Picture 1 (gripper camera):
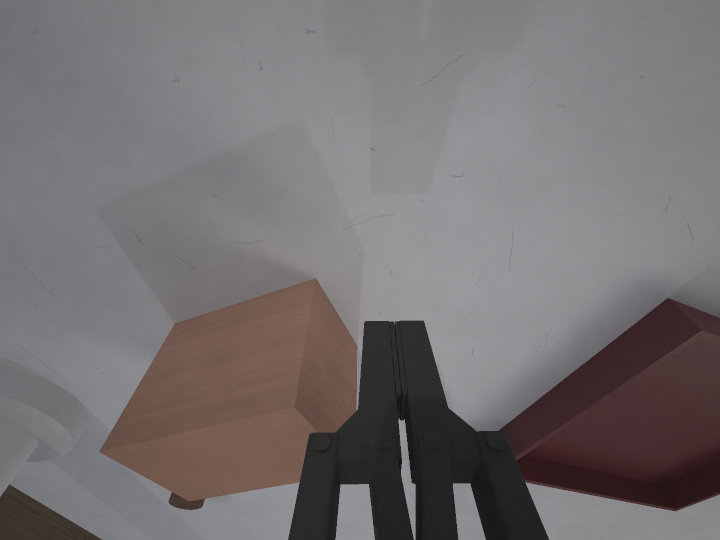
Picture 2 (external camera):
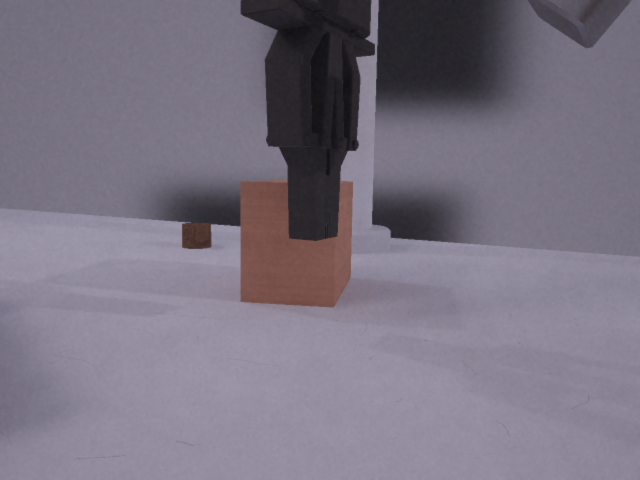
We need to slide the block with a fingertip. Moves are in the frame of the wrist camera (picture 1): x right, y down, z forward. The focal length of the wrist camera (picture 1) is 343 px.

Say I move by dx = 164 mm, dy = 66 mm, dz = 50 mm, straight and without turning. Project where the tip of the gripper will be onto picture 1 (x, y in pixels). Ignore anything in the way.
(700, 444)

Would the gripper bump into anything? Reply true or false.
false
